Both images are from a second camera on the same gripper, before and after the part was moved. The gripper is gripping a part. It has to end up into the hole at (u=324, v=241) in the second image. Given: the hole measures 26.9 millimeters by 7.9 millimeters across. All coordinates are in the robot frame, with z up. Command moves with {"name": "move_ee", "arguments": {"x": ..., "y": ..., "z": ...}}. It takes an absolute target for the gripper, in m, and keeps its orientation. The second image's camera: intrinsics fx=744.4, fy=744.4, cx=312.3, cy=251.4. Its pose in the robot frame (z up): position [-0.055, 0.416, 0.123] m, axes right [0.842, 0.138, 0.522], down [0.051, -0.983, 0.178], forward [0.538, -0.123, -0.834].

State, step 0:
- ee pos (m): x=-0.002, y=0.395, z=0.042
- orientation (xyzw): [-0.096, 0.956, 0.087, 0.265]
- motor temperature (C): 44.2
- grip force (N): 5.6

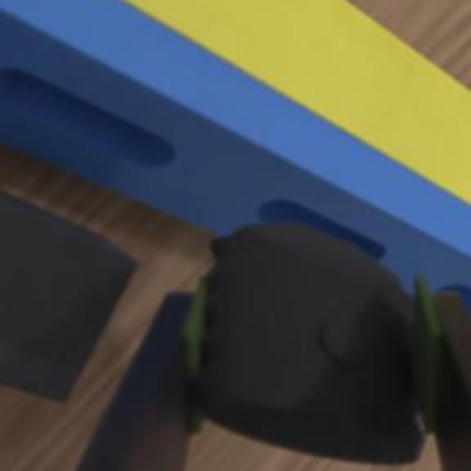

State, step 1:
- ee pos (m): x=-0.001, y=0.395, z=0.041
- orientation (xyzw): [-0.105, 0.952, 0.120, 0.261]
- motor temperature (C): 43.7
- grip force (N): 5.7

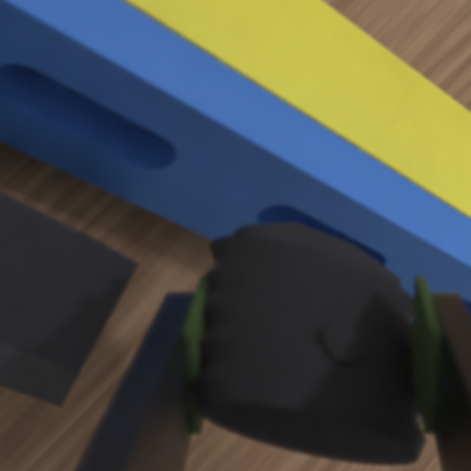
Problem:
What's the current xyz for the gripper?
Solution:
x=-0.001, y=0.395, z=0.041
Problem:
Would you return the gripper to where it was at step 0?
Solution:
{"name": "move_ee", "arguments": {"x": -0.002, "y": 0.395, "z": 0.042}}
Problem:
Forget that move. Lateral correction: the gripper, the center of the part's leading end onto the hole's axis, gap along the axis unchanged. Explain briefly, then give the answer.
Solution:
Now at x=-0.001, y=0.395, z=0.041
Move by x=0.009, y=-0.011, z=-0.009
x: -0.001 + 0.009 = 0.008
y: 0.395 - 0.011 = 0.384
z: 0.041 - 0.009 = 0.032
=> {"name": "move_ee", "arguments": {"x": 0.008, "y": 0.384, "z": 0.032}}
